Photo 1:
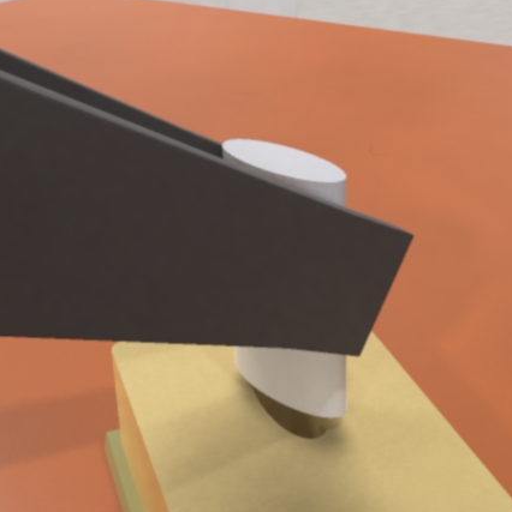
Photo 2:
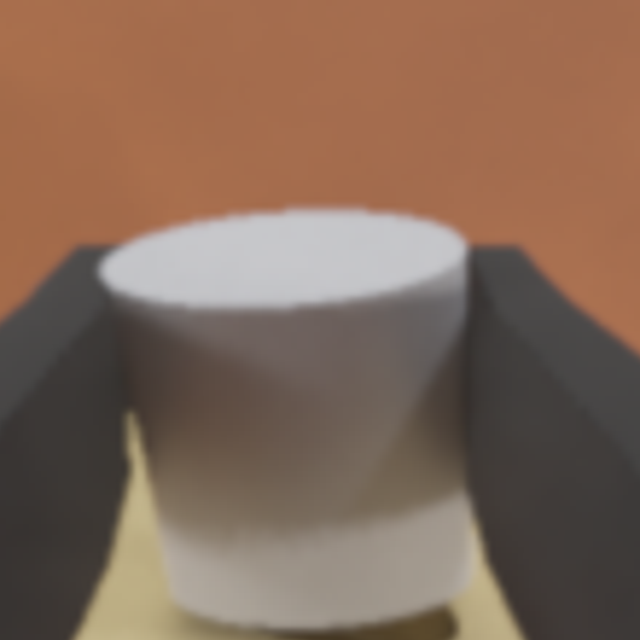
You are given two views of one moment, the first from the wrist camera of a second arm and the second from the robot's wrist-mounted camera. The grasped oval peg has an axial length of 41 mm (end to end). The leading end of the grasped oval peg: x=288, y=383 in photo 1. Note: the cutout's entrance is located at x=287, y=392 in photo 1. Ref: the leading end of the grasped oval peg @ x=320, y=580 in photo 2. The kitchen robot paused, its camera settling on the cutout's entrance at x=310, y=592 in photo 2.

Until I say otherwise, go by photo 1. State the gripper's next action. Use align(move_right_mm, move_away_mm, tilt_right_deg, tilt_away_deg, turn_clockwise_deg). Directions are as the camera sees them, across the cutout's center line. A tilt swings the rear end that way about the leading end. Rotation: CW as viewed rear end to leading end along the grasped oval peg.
align(-0.2, 1.2, 1, -3, 20)
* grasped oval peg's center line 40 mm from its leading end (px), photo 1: x=281, y=164
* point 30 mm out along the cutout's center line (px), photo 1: x=285, y=238
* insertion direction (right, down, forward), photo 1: [-0.04, 0.90, 0.44]
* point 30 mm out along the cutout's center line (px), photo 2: x=298, y=376
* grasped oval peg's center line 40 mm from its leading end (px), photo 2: x=283, y=266
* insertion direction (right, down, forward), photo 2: [0.04, 0.76, 0.65]
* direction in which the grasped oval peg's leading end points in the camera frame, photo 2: [0.08, 0.76, 0.64]
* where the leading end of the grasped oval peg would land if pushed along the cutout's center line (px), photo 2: x=321, y=597
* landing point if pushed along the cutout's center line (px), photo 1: x=288, y=395
